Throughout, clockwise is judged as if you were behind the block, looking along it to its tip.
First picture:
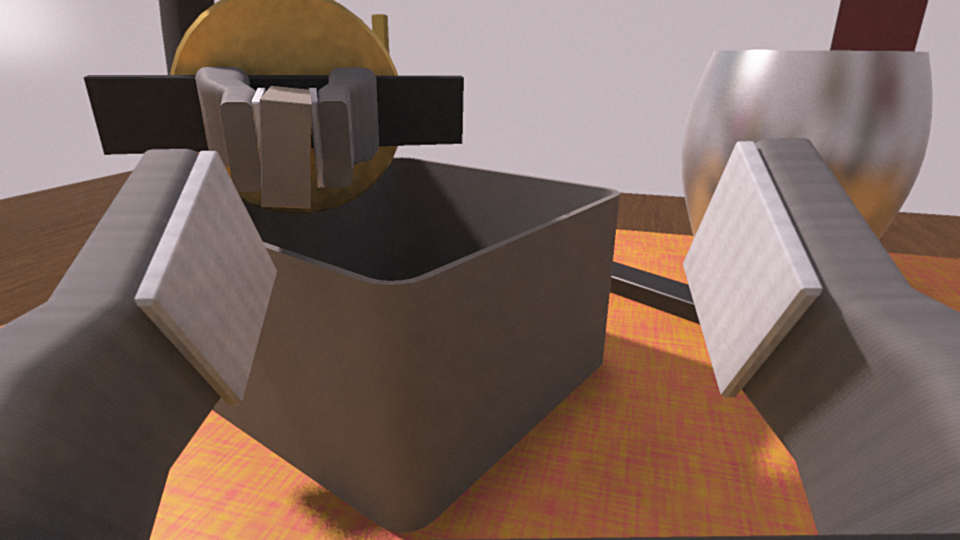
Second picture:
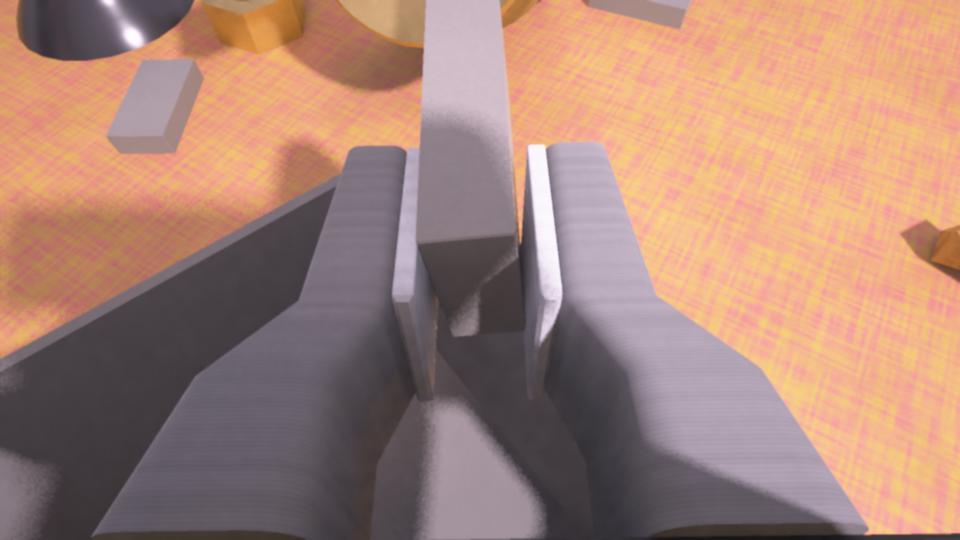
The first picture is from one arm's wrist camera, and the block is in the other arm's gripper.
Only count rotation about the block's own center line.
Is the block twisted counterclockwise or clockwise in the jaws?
Counterclockwise

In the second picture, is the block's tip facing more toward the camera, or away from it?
Away
